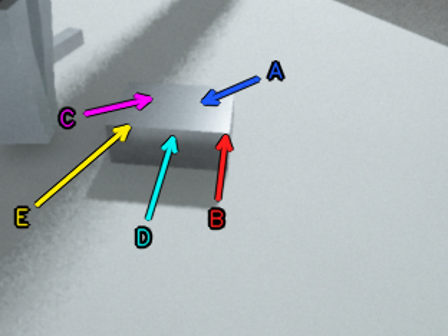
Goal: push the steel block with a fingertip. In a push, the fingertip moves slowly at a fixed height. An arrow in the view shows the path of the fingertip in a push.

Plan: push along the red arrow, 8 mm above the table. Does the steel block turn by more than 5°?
Yes.
